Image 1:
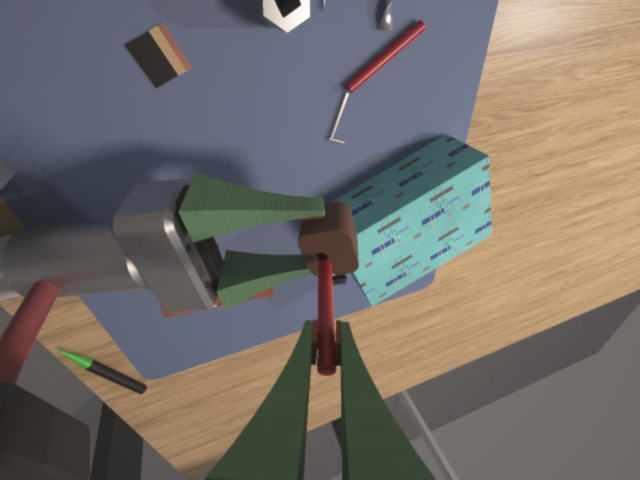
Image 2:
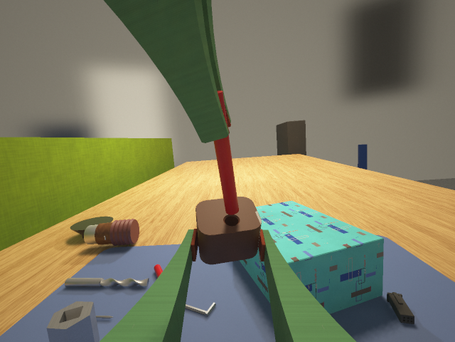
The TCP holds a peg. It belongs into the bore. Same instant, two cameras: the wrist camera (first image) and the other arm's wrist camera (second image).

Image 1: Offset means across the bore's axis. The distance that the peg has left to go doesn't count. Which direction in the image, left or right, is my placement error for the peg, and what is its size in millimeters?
Right, 2.9 mm

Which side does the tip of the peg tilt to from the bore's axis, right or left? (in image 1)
Left

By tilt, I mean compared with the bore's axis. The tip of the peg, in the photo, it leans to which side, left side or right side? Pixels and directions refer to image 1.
left

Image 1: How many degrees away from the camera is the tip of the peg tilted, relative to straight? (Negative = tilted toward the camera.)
9°

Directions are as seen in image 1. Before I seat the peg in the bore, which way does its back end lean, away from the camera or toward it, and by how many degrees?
Toward the camera, by 9 degrees.
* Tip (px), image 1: (324, 264)
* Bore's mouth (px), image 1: (320, 258)
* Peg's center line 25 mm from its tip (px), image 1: (325, 294)
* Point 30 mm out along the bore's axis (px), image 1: (317, 298)
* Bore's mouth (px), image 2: (231, 219)
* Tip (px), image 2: (232, 210)
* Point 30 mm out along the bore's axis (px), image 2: (233, 179)
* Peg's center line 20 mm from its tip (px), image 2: (228, 182)
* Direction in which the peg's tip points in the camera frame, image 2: [0.13, 0.88, 0.46]
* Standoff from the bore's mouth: 5.2 mm
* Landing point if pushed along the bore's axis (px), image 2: (232, 216)
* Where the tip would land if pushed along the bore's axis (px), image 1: (325, 258)

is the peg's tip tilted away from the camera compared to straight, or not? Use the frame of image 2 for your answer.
no

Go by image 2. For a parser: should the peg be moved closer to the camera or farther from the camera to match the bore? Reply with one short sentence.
It should be moved closer to the camera.

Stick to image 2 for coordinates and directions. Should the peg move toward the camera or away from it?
toward
